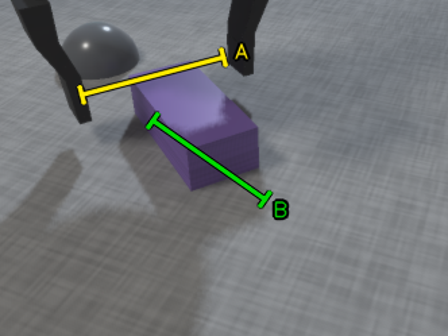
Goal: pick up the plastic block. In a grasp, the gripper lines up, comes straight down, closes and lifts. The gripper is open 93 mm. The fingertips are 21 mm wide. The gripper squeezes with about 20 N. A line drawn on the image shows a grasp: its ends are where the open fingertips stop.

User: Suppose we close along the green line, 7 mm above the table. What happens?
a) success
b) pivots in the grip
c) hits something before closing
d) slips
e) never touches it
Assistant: c
